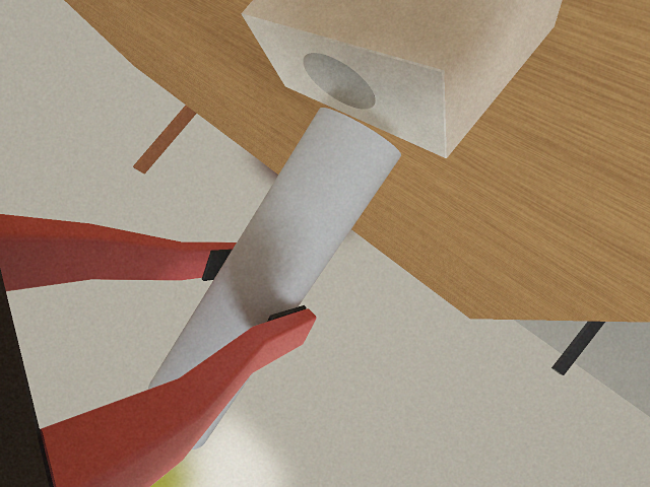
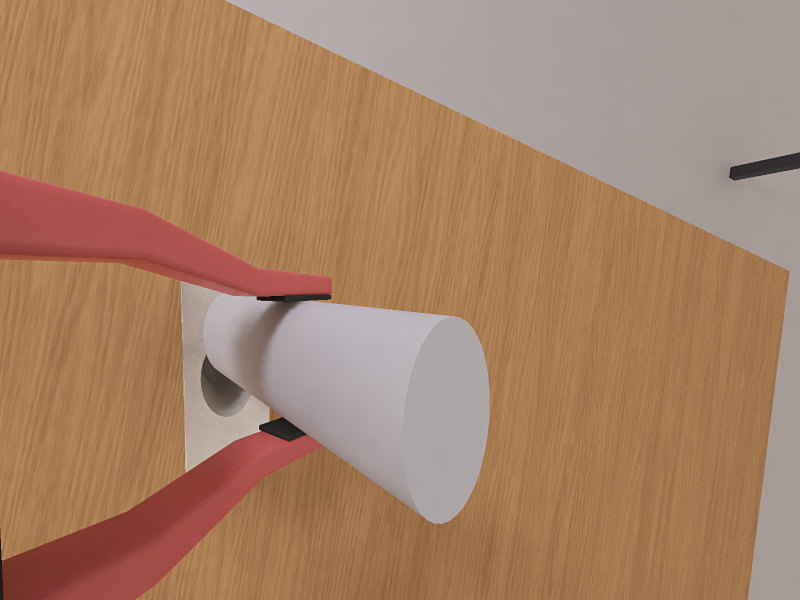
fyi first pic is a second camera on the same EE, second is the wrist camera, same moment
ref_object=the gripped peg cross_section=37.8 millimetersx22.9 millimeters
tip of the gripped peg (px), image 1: [358, 132]
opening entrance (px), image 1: [337, 82]
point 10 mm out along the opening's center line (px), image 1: [321, 101]
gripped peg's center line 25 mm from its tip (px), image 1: [319, 191]
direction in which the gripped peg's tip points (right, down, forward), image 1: [0.55, -0.82, -0.15]
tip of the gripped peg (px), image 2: [230, 333]
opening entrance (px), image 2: [228, 377]
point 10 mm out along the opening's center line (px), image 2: [229, 382]
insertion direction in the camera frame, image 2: [-0.45, -0.04, 0.89]
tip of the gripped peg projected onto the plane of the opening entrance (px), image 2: [228, 329]
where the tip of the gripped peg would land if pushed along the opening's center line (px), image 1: [384, 100]
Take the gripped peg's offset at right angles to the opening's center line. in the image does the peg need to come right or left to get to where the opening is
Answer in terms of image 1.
left
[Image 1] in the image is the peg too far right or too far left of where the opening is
too far right
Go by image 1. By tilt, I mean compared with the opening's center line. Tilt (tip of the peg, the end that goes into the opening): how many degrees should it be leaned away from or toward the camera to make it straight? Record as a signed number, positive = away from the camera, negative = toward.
9°
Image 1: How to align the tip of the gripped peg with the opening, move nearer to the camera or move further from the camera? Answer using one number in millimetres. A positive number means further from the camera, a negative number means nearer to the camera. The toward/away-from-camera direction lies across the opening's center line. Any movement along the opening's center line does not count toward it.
16
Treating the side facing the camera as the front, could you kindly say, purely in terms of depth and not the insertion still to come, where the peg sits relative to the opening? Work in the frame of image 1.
In front of it
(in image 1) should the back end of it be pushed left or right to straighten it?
left
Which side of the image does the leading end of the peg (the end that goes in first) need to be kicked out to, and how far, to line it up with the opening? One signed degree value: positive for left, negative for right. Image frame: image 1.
-8°
